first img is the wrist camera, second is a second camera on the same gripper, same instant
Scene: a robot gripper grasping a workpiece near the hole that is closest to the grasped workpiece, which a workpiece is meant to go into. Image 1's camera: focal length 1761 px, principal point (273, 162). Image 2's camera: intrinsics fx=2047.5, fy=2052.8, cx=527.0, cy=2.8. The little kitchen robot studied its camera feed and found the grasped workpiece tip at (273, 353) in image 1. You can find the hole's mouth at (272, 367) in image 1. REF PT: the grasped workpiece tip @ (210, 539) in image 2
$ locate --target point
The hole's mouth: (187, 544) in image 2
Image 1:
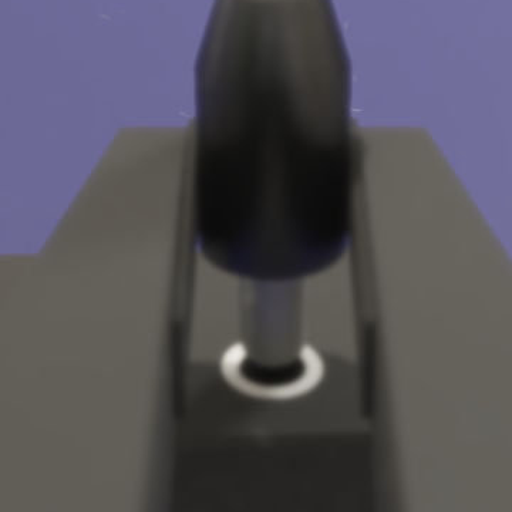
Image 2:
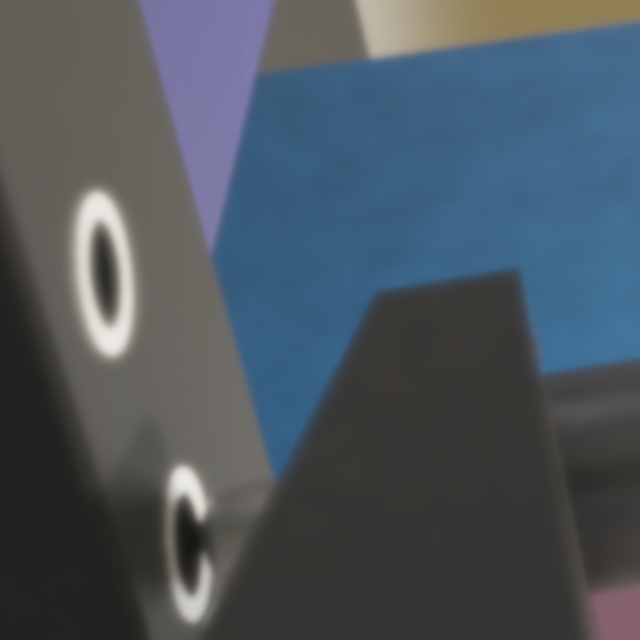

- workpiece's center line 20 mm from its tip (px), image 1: (273, 143)
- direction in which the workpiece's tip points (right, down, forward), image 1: [0.00, 0.88, 0.47]
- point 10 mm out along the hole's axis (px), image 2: (361, 523)
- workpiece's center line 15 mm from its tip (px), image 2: (471, 497)
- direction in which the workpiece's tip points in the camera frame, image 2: [-0.98, 0.17, 0.07]
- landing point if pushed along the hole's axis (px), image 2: (188, 542)
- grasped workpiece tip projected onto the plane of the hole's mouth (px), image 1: (272, 366)

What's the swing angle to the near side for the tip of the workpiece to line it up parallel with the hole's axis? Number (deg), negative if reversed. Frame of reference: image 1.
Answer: -2

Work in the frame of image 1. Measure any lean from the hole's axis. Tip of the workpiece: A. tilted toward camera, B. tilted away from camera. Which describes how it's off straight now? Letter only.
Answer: A

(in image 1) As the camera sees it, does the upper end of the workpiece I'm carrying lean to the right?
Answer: No

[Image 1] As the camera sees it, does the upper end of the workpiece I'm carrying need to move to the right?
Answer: Yes
